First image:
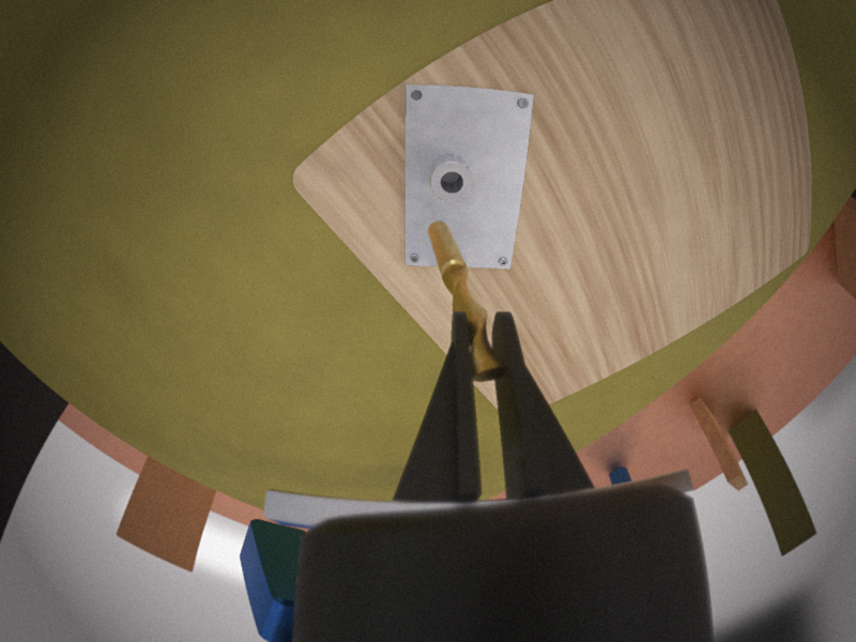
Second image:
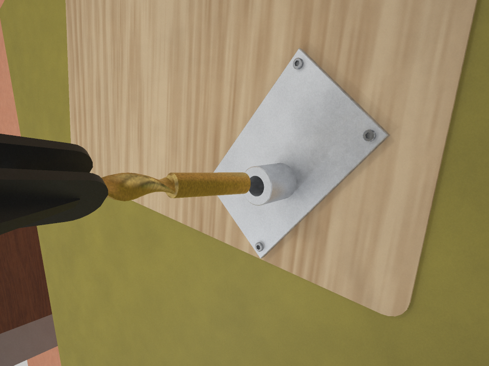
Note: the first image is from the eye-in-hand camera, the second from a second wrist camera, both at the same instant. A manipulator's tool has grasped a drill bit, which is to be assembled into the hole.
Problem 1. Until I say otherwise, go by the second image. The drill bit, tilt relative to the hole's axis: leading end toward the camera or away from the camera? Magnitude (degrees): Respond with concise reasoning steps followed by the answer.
If it were straight, the drill bit would be seen about 42° from end-on
It's seen about 46° from end-on
Its back end leans 46 - 42 = 4° away from the camera, so its leading end points toward the camera
So: toward, 4°

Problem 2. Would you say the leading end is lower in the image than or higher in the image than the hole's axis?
higher

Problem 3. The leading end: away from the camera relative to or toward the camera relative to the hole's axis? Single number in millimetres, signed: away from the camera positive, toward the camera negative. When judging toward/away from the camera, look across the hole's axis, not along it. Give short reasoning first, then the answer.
The second image: leading end at (244, 183), hole at (255, 186)
The first image: leading end at (438, 230), hole at (451, 182)
Let g be the gap along the axis, d the offset away from the second image's camera, and s the offset downward in the second image
s ≈ -2.3 mm
In the second image it looks 4.3 mm out along the axis: 0.65 g + 0.76 d + 0.01 s = 4.3
In the first image it looks 17.9 mm out along the axis: 0.26 g - 0.65 d - 0.72 s = 17.9
Solving: g = 24.4 mm, d = -15.2 mm
So: -15.2
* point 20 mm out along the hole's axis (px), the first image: (454, 194)
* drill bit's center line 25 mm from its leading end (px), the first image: (449, 257)
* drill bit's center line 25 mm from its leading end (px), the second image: (195, 184)
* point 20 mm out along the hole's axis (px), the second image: (228, 191)
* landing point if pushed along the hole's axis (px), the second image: (279, 176)
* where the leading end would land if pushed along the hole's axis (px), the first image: (437, 210)

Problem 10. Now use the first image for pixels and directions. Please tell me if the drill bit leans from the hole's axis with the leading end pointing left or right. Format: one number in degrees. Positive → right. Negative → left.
-7
